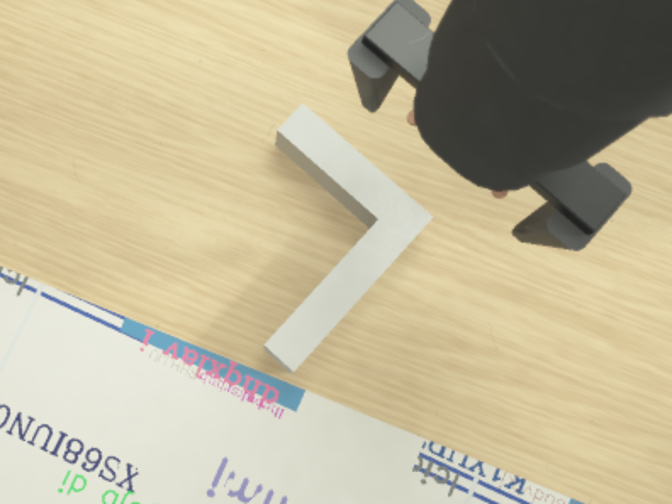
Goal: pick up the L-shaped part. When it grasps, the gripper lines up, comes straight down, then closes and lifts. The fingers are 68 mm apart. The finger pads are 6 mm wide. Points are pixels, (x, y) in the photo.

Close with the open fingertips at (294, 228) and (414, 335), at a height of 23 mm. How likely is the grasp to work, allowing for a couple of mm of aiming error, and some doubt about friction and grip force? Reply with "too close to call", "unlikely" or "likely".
too close to call
